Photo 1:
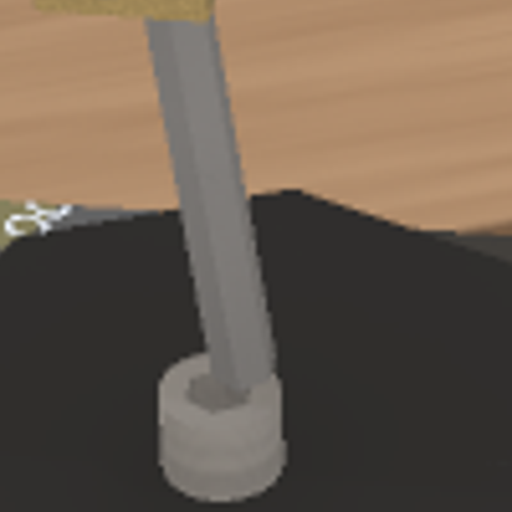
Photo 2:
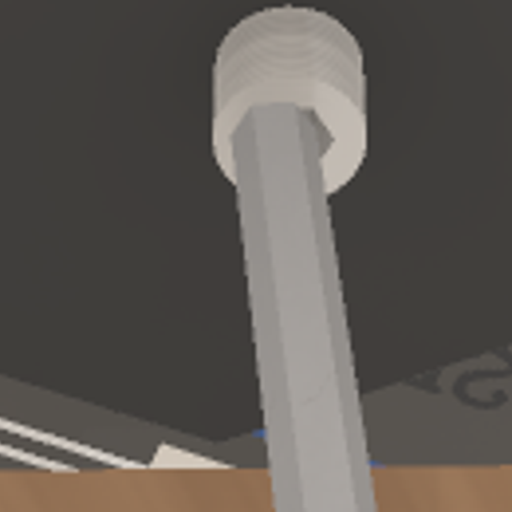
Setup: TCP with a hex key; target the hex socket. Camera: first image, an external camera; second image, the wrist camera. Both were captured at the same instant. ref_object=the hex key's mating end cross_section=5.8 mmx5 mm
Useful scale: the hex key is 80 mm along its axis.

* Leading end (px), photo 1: (244, 370)

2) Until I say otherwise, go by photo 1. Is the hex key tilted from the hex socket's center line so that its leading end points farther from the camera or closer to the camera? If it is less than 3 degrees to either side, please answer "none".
Farther
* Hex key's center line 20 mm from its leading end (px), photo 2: (303, 354)
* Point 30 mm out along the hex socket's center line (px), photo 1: (204, 108)
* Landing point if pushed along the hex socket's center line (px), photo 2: (272, 114)
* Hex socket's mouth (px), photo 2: (289, 140)

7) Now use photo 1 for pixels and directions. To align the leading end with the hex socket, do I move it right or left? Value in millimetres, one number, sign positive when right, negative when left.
-2.3
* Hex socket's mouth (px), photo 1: (219, 390)

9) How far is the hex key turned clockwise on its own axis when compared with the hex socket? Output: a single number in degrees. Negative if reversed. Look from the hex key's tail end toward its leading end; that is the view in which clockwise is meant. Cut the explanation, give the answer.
0.0

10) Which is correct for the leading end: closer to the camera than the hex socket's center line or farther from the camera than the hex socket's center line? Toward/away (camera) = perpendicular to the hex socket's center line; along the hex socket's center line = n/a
Farther
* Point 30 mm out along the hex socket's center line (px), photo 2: (292, 465)

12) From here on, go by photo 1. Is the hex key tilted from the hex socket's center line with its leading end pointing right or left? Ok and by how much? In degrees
5.6 degrees right

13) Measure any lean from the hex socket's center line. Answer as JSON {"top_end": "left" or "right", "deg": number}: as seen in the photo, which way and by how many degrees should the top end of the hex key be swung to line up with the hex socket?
{"top_end": "right", "deg": 5.6}
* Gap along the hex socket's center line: 1.5 mm
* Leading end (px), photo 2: (272, 128)
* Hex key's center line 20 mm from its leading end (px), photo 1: (212, 198)
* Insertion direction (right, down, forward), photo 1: [0.01, 0.76, 0.65]
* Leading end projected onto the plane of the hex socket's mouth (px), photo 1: (245, 384)
